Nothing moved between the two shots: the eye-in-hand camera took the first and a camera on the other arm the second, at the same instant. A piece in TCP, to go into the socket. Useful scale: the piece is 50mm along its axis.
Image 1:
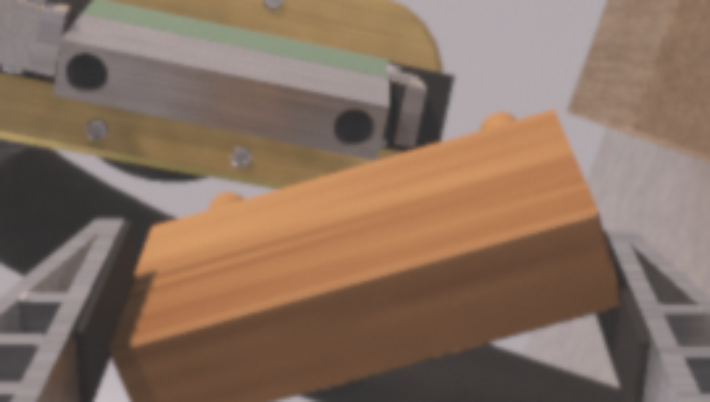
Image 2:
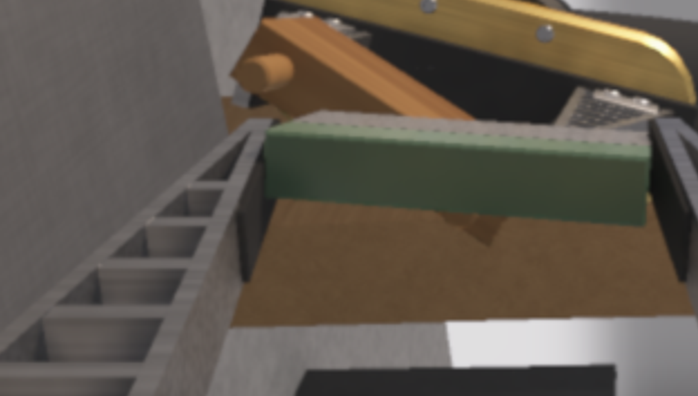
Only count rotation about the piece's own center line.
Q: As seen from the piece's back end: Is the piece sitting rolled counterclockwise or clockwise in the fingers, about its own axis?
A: Counterclockwise

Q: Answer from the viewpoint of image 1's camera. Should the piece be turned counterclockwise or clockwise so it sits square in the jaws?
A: Clockwise

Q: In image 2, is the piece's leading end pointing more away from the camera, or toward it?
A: Toward
